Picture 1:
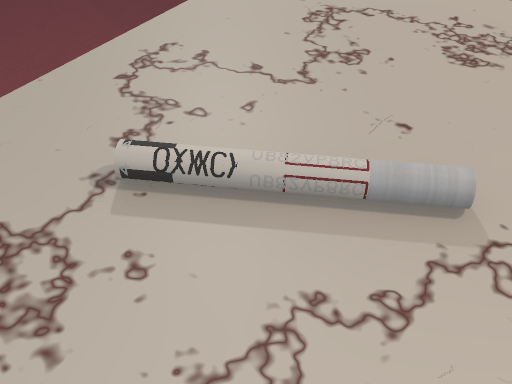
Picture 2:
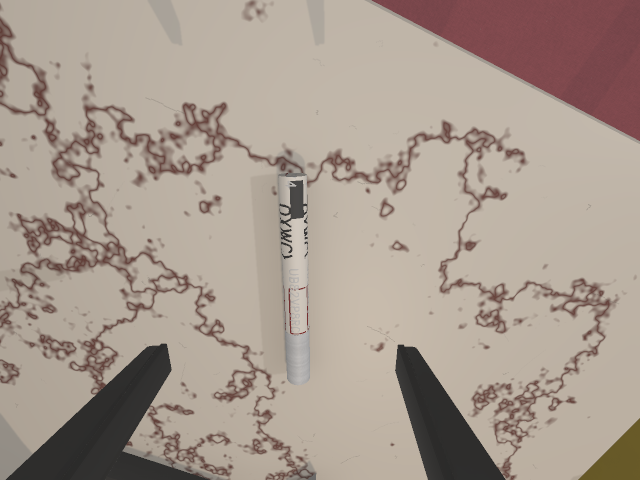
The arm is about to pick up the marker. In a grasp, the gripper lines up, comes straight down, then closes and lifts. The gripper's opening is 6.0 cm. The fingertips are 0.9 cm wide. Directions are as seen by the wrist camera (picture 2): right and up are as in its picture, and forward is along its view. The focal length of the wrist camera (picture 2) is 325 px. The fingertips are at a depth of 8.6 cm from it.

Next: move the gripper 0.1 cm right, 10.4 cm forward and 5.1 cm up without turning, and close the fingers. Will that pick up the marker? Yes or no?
Yes
